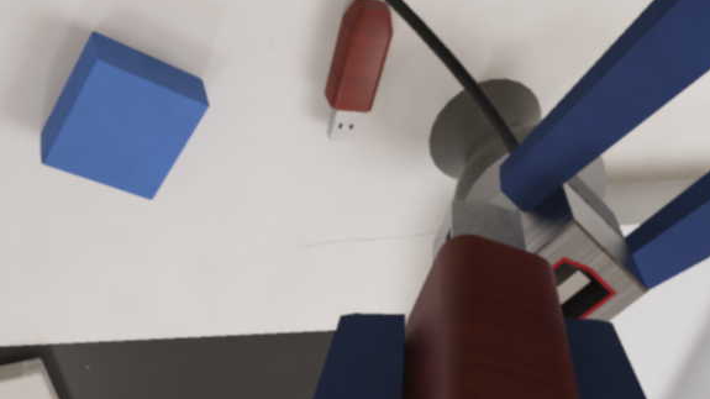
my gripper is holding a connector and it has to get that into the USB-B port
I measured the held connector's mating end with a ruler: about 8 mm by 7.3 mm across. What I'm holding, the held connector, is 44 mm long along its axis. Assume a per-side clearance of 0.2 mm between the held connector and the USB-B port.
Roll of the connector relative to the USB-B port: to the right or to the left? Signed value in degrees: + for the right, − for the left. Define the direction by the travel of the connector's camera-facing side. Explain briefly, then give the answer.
Across its tip, its midline runs from [441, 221] to [505, 241]
Matched to the USB-B port, that would run from [449, 210] to [496, 251]
So it's rolled about 25° to the left
Final answer: -25
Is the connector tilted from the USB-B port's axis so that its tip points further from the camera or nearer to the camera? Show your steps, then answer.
Tip at [473, 231]
20 mm back along its center line: [481, 353]
If it were straight, that would be at [483, 334]
The difference has a component of 19.6 px further from the camera
At about 9.61 px/mm, that's 19.6 / 9.61 = 2.0 mm
Its back end leans asin(2.0 / 20) = 6° that way, so its tip points nearer to the camera
Final answer: Nearer
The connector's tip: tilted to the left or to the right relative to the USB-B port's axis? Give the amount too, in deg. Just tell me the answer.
2° right
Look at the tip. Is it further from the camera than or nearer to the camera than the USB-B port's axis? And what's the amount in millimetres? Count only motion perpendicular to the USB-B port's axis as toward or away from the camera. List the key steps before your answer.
Tip at [473, 231], USB-B port at [565, 294]
Gap along the axis ≈ 10.4 mm
Pushed straight in, it lands at [469, 192]
Its miss has a component of 119.2 px nearer to the camera
Scale that way ≈ 7.29 px/mm
Offset = 119.2 / 7.29 = 16.4 mm
Final answer: 16.4 mm nearer
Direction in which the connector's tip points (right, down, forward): [0.02, -0.58, 0.81]
